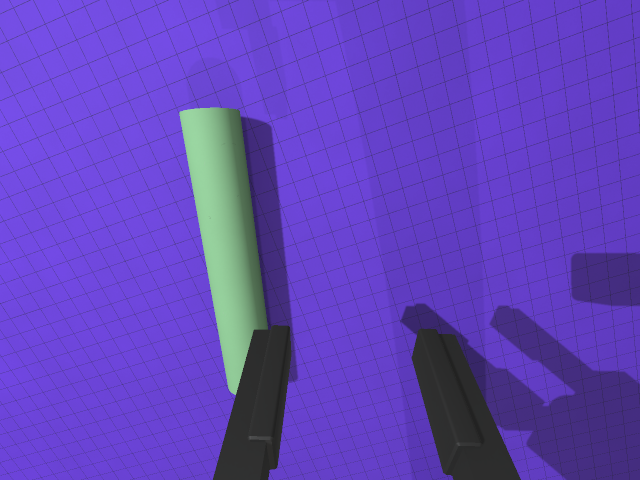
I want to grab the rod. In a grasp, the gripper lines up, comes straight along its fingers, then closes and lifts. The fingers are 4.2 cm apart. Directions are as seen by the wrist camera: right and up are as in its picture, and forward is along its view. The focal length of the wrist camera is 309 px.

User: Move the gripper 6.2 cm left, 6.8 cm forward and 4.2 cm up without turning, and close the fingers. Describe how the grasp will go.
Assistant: It's held firmly, and lifts cleanly.
